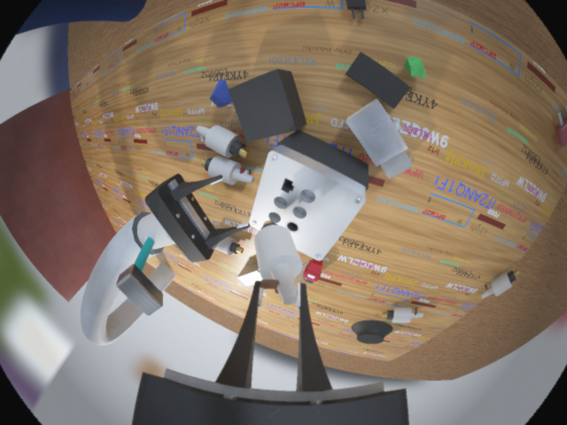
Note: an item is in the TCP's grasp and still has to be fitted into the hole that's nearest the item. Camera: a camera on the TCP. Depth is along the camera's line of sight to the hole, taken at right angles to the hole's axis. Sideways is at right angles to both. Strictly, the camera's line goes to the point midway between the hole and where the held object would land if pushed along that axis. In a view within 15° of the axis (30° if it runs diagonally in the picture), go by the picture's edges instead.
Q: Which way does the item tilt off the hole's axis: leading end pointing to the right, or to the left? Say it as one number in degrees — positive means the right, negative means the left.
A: -27

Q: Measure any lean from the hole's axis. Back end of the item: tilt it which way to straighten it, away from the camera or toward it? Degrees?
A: Away from the camera, 21°

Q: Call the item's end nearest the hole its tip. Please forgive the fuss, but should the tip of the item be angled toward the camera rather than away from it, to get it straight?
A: Yes

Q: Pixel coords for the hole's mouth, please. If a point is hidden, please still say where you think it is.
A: (274,217)

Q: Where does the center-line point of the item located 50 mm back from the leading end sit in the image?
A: (280,267)

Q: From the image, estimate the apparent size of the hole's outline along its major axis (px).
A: 14 px

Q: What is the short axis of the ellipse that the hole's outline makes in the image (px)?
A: 10 px

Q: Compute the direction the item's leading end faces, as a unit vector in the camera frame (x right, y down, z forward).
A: [-0.22, -0.52, 0.82]

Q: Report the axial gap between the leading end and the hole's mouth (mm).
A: 10.4 mm

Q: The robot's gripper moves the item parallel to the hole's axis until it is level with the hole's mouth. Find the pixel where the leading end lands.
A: (273,218)

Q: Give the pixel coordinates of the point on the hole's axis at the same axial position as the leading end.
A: (269,224)
